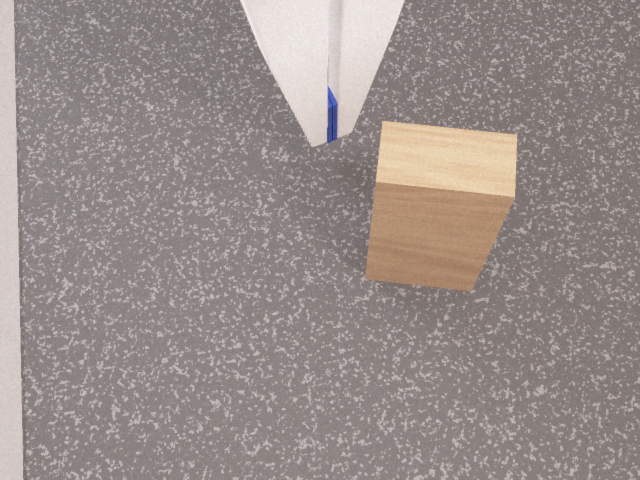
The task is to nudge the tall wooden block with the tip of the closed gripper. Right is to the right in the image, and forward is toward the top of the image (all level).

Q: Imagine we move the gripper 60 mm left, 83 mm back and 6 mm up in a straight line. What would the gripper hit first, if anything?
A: Nothing
